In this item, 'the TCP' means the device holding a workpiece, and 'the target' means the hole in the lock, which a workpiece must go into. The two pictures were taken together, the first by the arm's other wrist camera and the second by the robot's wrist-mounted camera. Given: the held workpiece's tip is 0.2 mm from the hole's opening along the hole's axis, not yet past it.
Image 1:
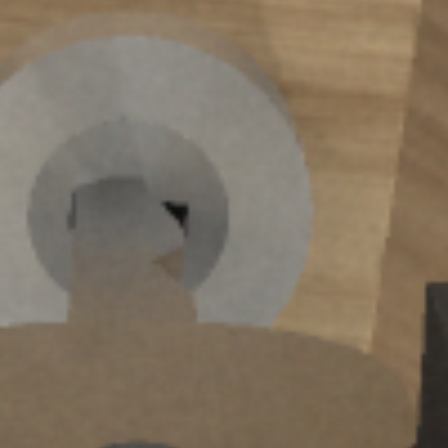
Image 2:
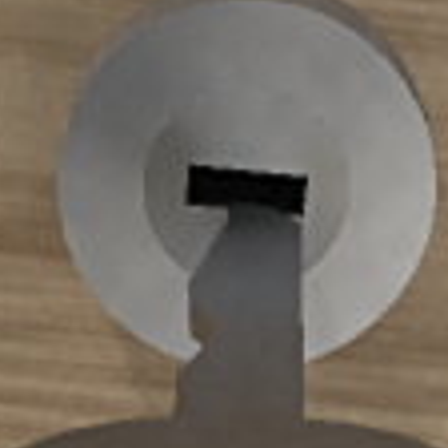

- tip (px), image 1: [129, 191]
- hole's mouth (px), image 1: [128, 217]
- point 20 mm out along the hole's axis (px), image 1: [127, 325]
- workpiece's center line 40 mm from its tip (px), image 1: [135, 395]
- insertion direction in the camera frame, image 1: [0.00, -0.37, 0.93]
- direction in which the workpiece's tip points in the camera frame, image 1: [-0.01, -0.32, 0.95]
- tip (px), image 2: [245, 220]
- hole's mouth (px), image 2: [246, 190]
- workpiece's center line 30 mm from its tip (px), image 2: [237, 421]
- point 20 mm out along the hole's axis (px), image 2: [245, 294]
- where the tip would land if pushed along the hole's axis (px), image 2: [245, 219]
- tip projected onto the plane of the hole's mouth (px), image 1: [129, 190]

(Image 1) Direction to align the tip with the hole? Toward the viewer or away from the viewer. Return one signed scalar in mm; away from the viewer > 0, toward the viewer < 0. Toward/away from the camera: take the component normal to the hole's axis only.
1.8

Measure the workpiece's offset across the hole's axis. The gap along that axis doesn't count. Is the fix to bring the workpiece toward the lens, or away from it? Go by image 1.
Away from the lens, 1.8 mm.

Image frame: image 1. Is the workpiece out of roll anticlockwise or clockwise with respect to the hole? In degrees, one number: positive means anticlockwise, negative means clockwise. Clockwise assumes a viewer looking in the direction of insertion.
6

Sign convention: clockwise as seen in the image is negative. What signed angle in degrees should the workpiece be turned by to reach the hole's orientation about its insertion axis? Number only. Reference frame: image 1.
-6

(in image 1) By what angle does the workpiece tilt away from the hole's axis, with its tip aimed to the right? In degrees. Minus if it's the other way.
-1

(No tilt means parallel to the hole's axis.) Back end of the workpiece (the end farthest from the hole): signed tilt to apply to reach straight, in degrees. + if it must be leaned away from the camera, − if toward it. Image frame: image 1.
3°

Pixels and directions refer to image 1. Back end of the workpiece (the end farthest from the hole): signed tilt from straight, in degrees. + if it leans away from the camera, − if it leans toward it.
-3°
